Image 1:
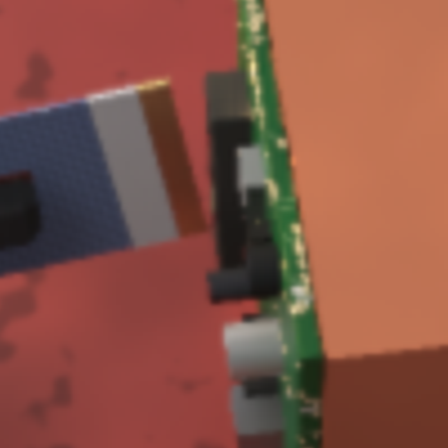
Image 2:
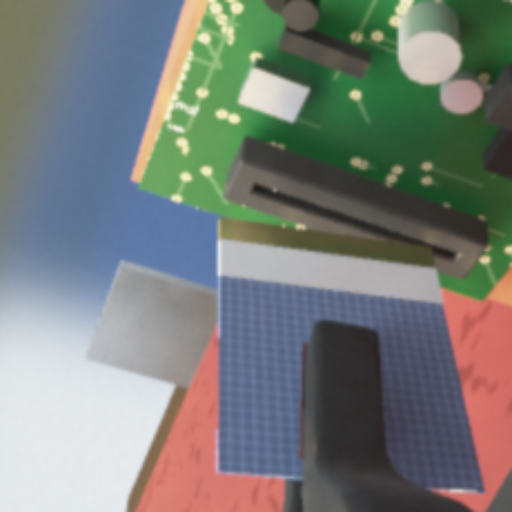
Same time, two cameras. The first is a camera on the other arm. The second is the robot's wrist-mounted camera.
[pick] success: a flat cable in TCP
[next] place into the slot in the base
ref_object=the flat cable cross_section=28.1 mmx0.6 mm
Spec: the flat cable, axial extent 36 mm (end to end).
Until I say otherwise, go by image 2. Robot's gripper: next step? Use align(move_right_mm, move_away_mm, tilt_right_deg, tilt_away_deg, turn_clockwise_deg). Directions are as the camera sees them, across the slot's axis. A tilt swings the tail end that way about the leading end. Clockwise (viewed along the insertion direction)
align(3.8, 0.4, -7, 0, 8)
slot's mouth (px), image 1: [211, 180]
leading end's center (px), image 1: [189, 158]
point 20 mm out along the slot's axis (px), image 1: [54, 197]
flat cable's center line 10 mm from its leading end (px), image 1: [111, 176]
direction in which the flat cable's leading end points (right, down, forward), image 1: [0.97, -0.22, 0.04]
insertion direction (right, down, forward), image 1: [0.99, -0.12, 0.12]
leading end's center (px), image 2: [327, 234]
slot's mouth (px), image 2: [357, 224]
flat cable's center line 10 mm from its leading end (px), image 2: [334, 291]
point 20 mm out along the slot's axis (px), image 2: [353, 343]
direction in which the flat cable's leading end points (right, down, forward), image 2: [-0.08, -0.68, 0.73]
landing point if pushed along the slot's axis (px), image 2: [328, 220]
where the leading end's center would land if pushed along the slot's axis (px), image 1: [209, 156]
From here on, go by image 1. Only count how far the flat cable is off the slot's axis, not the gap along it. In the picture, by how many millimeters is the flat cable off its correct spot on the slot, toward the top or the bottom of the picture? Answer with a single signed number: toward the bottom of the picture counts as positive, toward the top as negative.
-3.0 mm
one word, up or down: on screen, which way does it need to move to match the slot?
down
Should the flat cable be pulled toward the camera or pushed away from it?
pushed
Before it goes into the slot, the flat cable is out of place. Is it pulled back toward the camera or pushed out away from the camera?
Pulled back
